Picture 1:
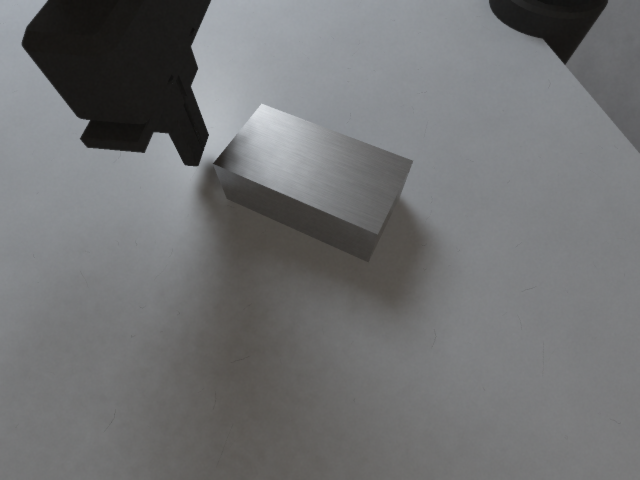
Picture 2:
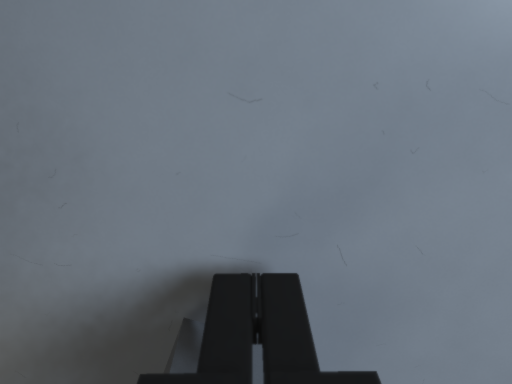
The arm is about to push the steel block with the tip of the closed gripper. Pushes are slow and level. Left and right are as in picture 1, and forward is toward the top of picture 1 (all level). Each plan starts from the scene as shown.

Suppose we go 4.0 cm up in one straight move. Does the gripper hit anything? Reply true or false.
false

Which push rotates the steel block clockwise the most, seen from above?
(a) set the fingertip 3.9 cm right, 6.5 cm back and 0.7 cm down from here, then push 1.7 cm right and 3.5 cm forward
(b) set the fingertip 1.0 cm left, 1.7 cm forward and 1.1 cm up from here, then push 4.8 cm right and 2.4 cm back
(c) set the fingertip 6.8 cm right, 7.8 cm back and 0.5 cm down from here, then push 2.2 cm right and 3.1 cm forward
(a)

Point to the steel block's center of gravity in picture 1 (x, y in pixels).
(313, 181)
